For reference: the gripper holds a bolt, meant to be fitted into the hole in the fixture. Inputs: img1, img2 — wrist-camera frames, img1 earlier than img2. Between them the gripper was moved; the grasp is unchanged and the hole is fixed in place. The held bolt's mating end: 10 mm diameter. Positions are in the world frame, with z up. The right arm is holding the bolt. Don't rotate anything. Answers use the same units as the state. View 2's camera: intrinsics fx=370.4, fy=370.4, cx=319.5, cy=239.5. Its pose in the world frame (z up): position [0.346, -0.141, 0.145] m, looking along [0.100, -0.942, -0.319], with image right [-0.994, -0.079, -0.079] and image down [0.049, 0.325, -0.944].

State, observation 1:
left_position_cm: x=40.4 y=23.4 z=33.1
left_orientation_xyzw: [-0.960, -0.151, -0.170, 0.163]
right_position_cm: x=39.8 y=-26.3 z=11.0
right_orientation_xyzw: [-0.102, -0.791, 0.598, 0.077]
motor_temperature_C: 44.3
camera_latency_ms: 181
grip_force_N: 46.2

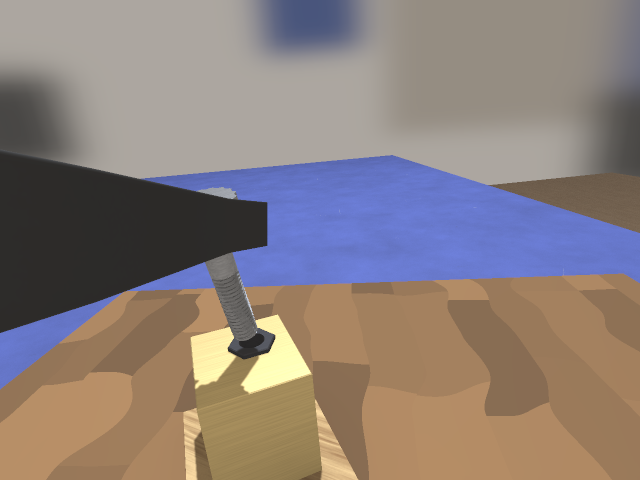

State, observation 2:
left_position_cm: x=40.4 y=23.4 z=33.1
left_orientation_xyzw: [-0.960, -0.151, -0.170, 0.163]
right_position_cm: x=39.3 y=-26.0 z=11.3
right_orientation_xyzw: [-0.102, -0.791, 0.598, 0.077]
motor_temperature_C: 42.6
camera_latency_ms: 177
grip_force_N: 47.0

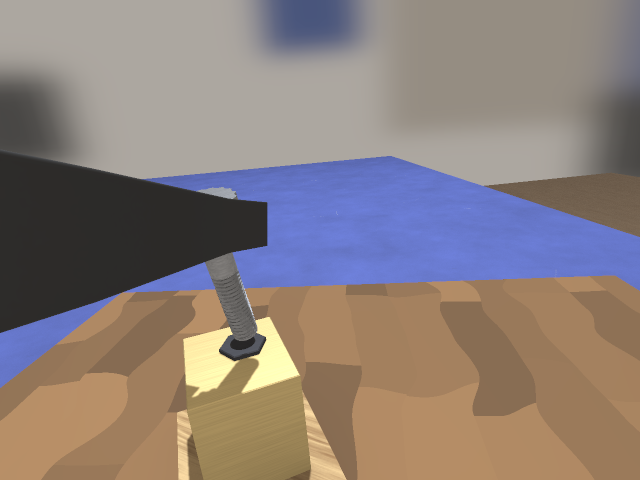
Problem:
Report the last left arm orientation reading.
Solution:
[-0.960, -0.151, -0.170, 0.163]
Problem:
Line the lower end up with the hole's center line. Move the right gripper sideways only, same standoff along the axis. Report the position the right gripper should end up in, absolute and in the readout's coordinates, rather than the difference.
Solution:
x=39.8 y=-26.9 z=11.3
